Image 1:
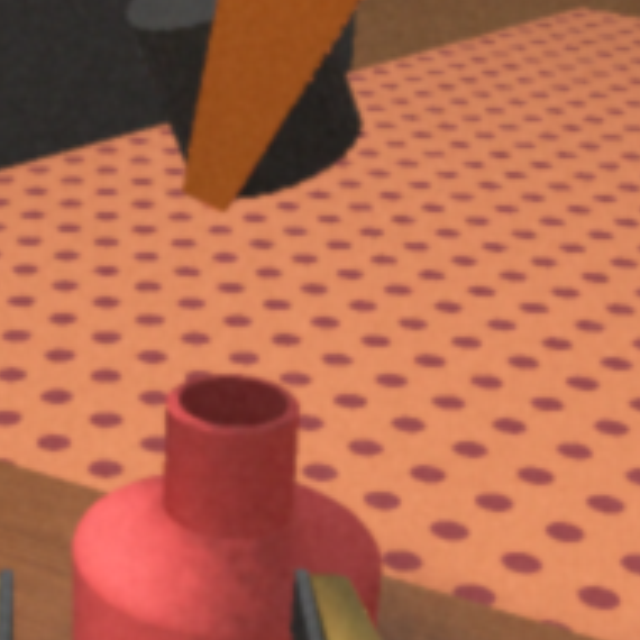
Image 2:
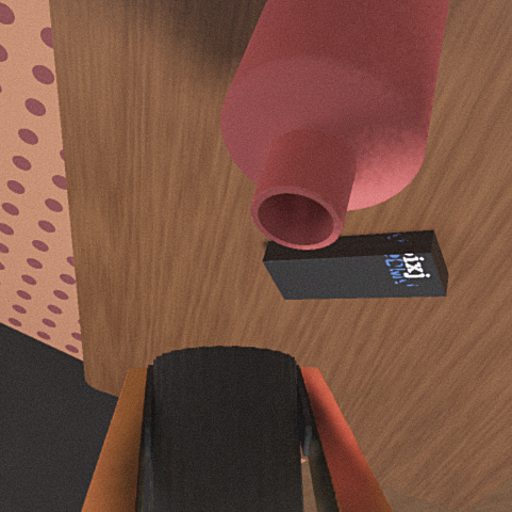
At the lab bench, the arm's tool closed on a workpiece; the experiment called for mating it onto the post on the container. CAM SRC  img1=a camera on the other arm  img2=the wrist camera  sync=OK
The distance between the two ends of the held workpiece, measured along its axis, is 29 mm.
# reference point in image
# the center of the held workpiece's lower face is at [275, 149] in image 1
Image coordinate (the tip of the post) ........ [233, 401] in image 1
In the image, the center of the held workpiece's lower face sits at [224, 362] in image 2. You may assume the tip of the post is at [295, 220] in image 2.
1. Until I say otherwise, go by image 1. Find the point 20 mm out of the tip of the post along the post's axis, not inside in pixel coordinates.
[238, 286]
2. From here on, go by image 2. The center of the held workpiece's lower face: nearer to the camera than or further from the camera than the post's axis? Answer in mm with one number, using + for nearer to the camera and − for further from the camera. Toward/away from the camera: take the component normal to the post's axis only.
2.6
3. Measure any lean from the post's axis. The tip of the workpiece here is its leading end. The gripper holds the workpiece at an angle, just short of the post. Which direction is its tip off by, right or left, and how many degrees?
Left, 18 degrees
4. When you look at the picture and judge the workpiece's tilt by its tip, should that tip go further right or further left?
The tip should go further right.
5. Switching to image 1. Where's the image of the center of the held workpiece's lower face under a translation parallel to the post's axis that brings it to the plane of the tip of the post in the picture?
[262, 392]
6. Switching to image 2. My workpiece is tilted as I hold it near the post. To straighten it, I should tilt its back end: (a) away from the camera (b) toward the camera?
b
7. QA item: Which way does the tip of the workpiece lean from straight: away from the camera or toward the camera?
The tip leans 15° toward the camera.
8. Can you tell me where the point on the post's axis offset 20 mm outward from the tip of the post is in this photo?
[274, 289]
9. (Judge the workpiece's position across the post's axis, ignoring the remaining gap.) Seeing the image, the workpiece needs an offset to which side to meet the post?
The right
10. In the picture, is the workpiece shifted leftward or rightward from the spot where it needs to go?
It's shifted leftward.
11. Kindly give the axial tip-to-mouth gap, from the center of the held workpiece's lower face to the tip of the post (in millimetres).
41.3 mm
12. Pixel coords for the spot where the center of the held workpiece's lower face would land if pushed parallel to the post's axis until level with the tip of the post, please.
[274, 206]
